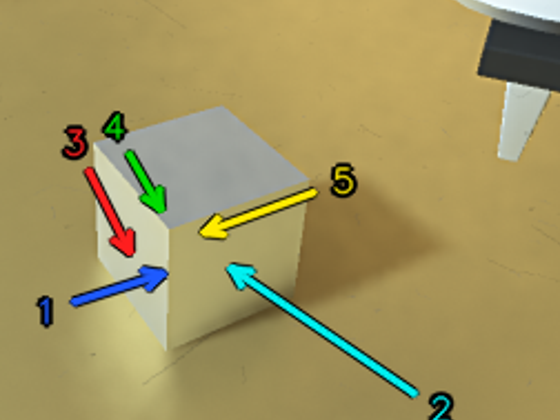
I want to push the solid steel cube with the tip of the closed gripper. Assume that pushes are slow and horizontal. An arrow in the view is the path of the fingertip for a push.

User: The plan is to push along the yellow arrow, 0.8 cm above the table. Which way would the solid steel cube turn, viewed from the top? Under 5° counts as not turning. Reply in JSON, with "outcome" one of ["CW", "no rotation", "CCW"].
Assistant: {"outcome": "CCW"}
